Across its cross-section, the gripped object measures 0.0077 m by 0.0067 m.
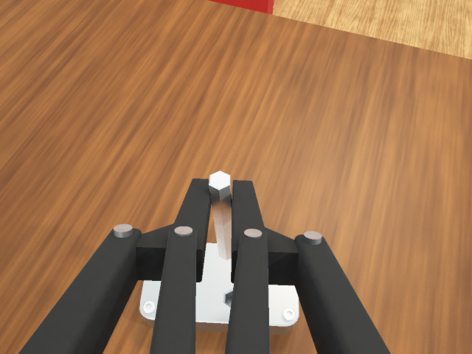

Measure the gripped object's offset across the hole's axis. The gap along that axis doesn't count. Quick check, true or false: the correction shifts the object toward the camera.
True
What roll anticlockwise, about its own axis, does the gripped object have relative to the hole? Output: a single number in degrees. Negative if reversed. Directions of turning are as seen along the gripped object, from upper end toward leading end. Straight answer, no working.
1
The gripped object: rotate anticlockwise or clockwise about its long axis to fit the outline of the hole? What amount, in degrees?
clockwise, 1 deg
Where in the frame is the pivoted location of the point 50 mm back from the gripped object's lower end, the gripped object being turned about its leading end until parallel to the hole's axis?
(228, 183)
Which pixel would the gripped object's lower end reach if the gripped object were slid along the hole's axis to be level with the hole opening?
(226, 293)
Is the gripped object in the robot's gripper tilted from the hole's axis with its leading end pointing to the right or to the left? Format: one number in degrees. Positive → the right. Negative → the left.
3
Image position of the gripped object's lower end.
(227, 252)
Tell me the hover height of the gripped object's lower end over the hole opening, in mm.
46.0 mm
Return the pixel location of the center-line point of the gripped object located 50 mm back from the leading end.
(219, 182)
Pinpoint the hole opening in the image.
(232, 298)
